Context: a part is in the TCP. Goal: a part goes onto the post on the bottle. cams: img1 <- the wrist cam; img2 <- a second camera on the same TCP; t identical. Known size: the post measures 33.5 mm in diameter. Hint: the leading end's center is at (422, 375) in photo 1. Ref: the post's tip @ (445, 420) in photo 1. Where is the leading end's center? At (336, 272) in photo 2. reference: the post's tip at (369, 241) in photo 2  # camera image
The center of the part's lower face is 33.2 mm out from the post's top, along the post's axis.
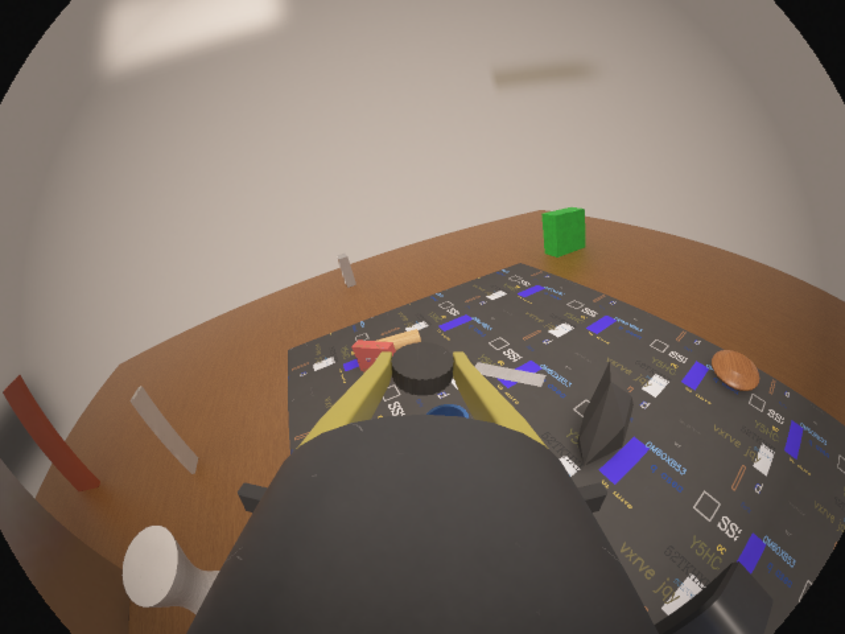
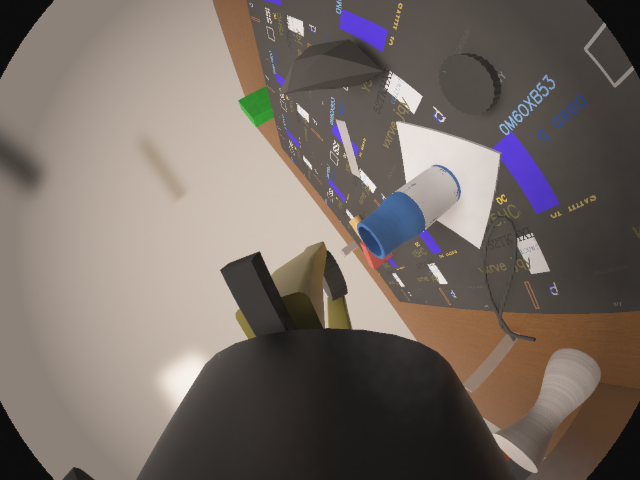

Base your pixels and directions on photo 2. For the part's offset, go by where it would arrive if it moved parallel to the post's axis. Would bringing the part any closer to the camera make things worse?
No
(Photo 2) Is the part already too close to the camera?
No
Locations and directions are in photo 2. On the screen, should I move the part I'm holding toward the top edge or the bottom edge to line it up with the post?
top
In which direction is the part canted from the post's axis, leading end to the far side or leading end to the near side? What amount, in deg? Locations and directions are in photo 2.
far side, 5°
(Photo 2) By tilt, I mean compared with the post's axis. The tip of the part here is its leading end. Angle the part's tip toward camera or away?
toward
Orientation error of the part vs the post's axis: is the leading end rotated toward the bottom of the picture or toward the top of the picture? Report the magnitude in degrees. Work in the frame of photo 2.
down, 11°
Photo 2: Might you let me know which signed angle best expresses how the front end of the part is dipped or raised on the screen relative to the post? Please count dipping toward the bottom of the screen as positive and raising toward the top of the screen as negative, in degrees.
+11°
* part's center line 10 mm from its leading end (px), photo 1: (422, 363)
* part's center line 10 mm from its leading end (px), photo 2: (325, 277)
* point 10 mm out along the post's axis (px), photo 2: (359, 249)
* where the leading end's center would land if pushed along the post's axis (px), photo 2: (368, 248)
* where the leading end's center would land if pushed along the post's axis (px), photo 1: (431, 408)
